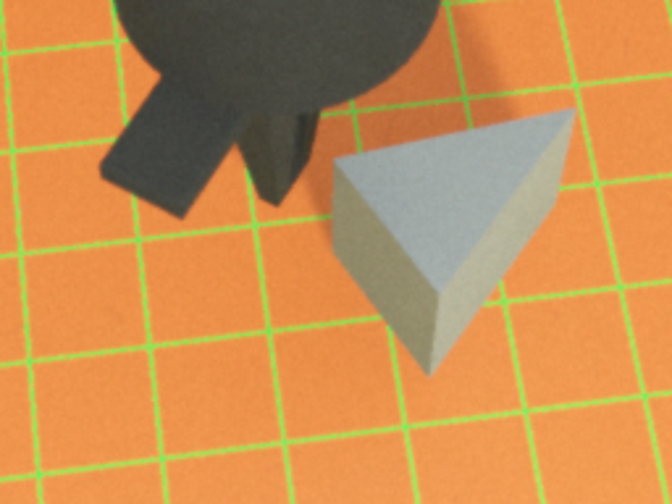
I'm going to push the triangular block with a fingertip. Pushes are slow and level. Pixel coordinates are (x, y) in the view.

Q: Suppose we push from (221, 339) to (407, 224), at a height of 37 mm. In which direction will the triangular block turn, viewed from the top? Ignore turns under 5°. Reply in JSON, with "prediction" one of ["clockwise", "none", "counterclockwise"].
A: {"prediction": "none"}
